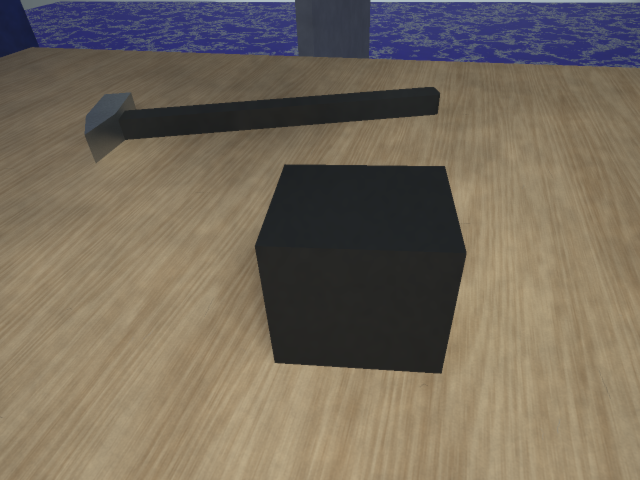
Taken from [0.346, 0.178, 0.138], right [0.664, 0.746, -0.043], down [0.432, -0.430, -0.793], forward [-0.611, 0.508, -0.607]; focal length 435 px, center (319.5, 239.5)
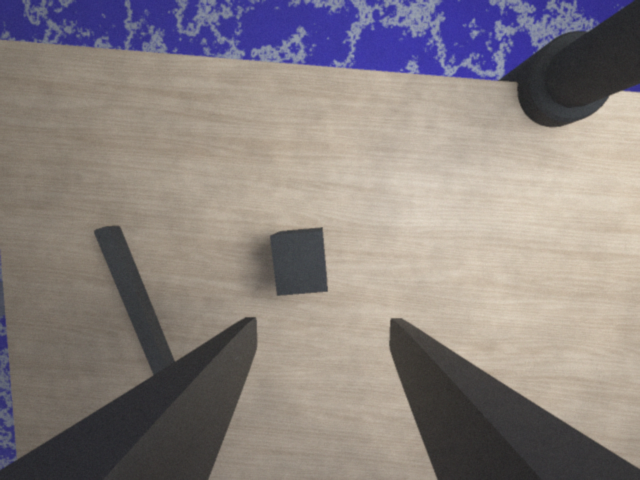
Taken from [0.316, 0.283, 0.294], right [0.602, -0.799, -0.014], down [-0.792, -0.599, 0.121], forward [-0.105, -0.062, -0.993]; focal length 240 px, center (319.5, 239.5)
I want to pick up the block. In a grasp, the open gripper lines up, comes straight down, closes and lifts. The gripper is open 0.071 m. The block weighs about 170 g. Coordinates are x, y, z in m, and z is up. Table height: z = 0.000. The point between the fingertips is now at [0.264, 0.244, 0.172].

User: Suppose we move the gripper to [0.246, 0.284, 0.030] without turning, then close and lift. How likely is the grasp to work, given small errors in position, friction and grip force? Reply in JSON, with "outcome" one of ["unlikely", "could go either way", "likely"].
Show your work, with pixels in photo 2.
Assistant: Open fingertips: [254, 260] and [317, 260]
Their height above the table: 0.030 m
Way in: a finger hits the block at [321, 259].
Answer: {"outcome": "unlikely"}
